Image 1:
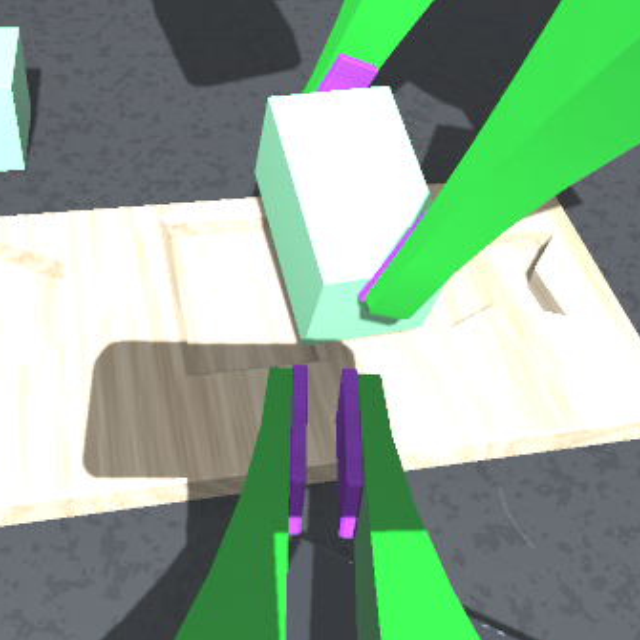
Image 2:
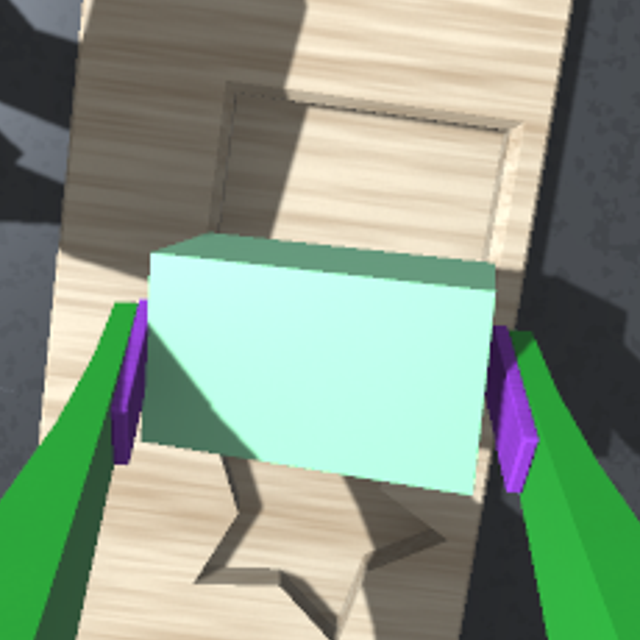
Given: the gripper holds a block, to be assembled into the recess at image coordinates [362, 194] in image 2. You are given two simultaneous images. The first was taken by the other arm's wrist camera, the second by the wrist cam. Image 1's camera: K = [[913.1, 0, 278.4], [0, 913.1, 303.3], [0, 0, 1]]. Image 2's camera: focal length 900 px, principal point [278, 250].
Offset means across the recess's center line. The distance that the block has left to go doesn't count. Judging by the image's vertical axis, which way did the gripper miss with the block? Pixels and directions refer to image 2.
Down
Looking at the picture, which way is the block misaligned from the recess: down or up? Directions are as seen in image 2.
Down
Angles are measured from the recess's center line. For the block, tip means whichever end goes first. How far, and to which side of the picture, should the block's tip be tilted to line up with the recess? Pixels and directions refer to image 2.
13° to the left
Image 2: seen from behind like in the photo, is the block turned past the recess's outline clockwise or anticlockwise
anticlockwise
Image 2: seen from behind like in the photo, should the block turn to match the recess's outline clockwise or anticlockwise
clockwise
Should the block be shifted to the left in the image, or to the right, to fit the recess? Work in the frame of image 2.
It should be shifted to the right.
